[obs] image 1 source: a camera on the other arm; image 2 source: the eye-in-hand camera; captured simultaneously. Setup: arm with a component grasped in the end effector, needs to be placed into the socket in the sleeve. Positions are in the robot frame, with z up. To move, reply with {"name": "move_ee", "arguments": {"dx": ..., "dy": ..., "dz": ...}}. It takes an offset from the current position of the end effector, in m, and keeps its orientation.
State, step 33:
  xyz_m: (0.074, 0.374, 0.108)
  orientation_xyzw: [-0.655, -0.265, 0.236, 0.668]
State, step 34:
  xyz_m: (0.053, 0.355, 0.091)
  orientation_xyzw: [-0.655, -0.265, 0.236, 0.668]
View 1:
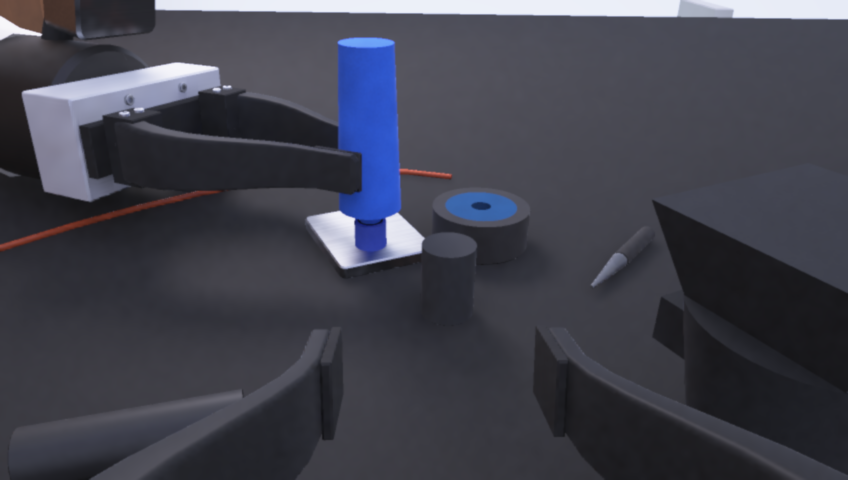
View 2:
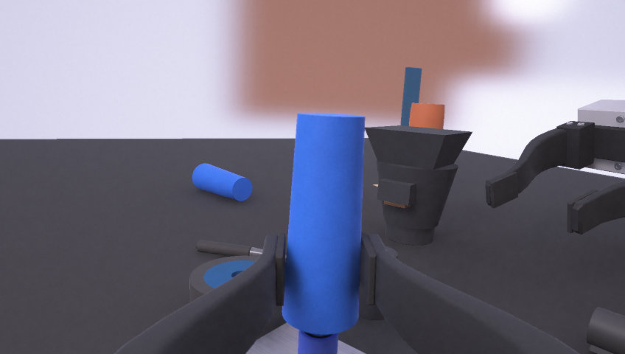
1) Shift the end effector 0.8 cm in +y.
{"name": "move_ee", "arguments": {"dx": 0.000, "dy": 0.008, "dz": 0.000}}
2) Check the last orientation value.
[-0.655, -0.265, 0.236, 0.668]
